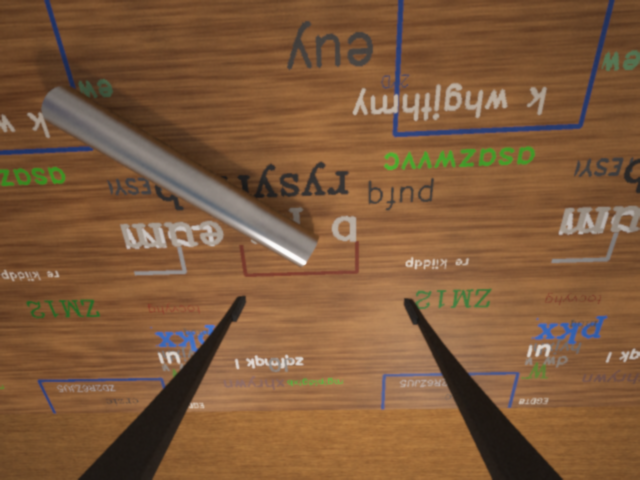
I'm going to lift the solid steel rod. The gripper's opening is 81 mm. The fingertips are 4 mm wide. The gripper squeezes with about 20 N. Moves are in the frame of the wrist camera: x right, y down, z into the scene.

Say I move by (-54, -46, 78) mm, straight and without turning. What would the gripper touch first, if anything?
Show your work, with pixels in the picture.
Path of the gripper's tip: (324, 299) to (254, 221)
Height above the table: 109 mm to 21 mm
Nothing is in the way.
Answer: Nothing

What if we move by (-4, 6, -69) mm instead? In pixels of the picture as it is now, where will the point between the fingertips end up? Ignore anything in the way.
(314, 379)

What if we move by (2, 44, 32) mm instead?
(327, 359)

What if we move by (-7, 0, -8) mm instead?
(311, 303)

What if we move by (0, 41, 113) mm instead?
(322, 317)

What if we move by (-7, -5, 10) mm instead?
(310, 286)

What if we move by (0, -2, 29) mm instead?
(323, 286)

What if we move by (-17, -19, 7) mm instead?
(293, 262)

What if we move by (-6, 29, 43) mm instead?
(314, 329)
